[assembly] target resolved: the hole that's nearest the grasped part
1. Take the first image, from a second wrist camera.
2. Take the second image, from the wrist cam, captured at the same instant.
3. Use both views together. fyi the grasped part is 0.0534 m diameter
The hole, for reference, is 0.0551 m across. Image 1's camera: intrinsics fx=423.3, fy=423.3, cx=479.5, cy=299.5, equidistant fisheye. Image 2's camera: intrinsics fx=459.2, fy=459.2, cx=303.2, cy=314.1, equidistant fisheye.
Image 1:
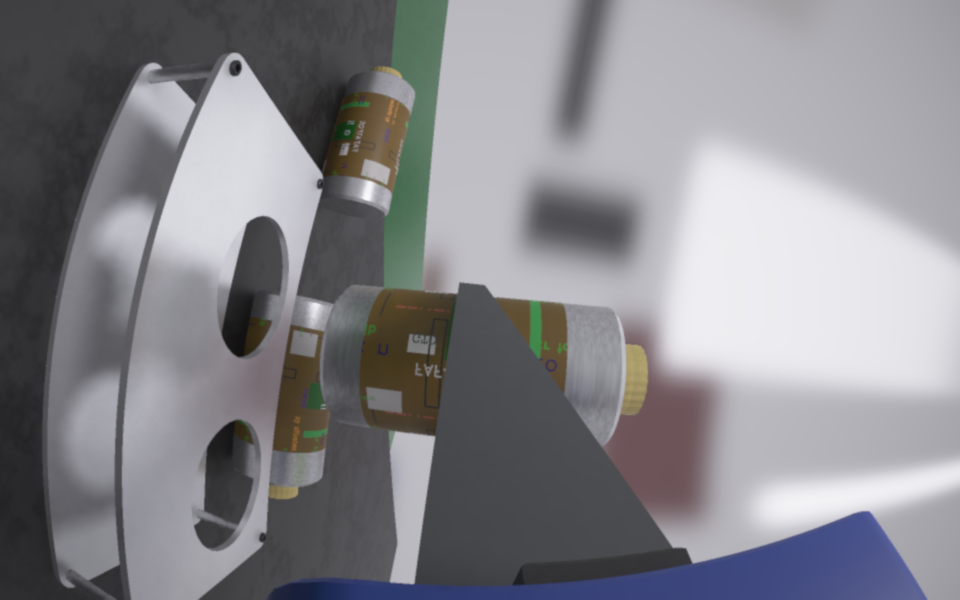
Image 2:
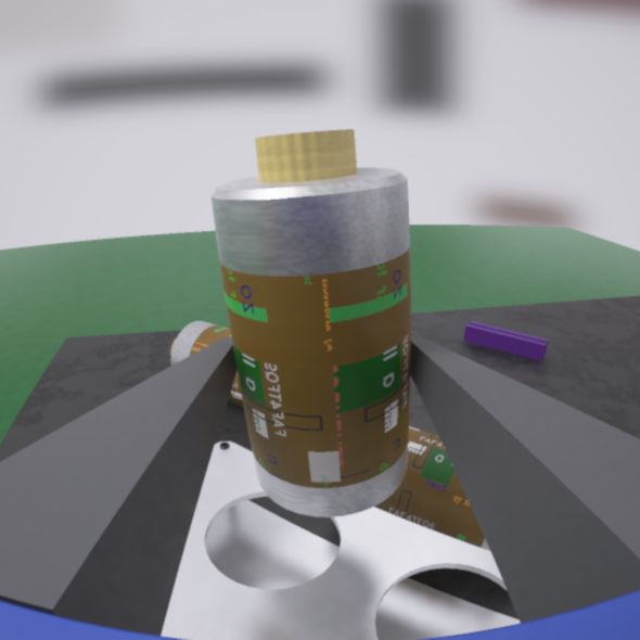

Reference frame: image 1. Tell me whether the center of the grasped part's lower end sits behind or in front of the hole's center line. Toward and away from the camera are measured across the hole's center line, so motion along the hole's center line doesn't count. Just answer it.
behind
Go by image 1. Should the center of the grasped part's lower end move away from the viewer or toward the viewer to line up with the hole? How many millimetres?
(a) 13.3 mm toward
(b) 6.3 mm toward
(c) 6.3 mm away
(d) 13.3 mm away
a
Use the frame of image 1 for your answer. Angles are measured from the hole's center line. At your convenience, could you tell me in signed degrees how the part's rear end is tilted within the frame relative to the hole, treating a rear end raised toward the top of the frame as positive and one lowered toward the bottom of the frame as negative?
+3°
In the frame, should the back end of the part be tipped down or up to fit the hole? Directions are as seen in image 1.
down
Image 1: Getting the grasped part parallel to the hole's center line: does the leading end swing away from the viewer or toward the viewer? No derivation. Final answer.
toward
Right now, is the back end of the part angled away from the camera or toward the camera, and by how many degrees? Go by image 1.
Toward the camera, 4 degrees
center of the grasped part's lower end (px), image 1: (345, 353)
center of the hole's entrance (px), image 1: (257, 288)
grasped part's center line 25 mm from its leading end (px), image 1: (408, 361)
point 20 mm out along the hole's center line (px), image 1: (303, 296)
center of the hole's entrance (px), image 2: (272, 535)
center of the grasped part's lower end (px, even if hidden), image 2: (331, 466)
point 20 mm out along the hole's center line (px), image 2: (270, 501)
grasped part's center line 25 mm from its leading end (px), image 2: (327, 409)
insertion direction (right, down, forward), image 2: [0.00, 0.94, 0.35]
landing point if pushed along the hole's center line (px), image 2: (328, 533)
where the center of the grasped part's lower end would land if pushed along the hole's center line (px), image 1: (264, 336)
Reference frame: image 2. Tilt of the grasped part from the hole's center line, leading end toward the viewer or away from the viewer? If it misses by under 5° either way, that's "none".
none
